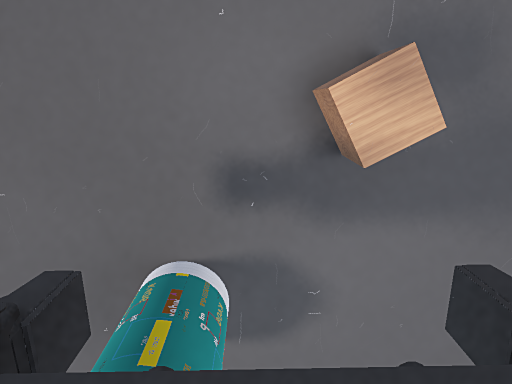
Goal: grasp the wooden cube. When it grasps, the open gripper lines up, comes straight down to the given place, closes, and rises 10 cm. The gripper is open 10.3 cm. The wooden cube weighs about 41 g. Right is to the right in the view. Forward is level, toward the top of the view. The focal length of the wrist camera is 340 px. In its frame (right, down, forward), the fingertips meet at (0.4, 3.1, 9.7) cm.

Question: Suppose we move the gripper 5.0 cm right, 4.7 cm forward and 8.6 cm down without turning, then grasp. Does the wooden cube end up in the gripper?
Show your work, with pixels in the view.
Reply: Open fingertips: (257, 118) and (464, 116)
Their height above the table: 2.7 cm
Way in: clear.
The fingers overlap it by 1.4 cm from their tips.
Width at the pads: 4.9 cm
Once gripped, the pads press on it about 5° from head-on.
Weight: about 41 g
Center of mass: (372, 107), 0.6 cm horizontally from the middle of where it's gripped
The pads can hold that.
Answer: Yes

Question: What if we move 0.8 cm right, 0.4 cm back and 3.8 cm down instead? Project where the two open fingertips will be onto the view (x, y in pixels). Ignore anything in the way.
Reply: (153, 257) and (412, 253)
